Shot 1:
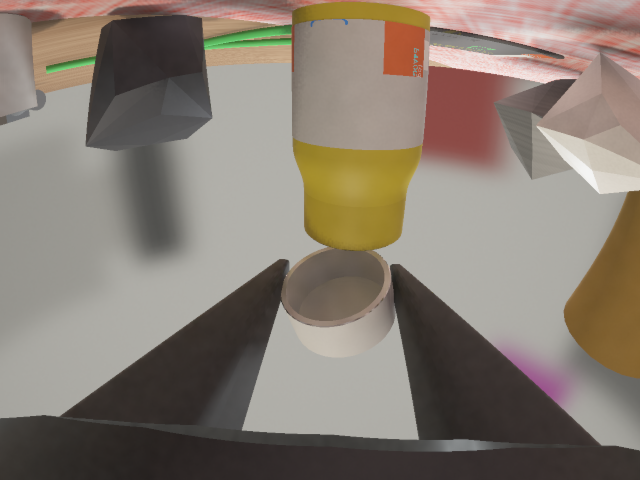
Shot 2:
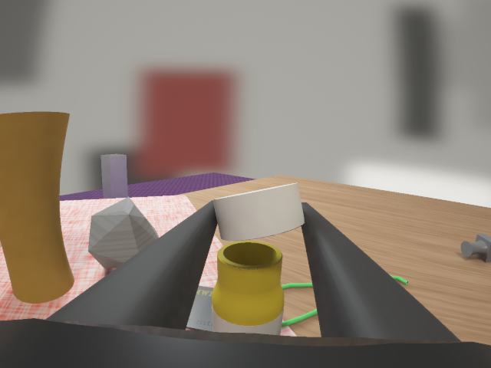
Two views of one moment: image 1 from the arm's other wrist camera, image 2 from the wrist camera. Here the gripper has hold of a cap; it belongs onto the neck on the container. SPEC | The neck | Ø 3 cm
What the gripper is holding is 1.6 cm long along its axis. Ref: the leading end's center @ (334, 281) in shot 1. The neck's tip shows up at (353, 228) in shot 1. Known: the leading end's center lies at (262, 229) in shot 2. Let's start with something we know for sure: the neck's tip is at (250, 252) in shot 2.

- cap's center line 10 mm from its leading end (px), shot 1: (340, 302)
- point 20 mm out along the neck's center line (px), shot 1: (349, 281)
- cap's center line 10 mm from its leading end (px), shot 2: (258, 206)
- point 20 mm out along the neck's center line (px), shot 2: (251, 211)
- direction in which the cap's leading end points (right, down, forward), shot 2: [0.19, 0.98, -0.02]
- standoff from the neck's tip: 1.5 cm
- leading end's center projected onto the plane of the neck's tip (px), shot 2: (260, 261)
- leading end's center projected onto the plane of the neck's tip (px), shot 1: (335, 239)

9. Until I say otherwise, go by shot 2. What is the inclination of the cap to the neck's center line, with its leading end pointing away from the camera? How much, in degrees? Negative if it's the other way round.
-11.4

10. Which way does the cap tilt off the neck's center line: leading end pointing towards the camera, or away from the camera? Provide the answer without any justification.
towards

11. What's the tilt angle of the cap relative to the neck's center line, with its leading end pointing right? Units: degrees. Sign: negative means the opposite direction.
13.5

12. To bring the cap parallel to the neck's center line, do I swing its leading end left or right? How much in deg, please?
13.5° left

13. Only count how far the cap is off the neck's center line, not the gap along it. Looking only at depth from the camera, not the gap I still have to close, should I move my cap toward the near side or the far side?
Toward the far side.

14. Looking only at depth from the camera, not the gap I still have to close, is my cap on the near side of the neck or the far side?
It's on the near side.

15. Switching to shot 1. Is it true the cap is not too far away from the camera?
Yes

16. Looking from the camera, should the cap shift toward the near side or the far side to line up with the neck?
Far side
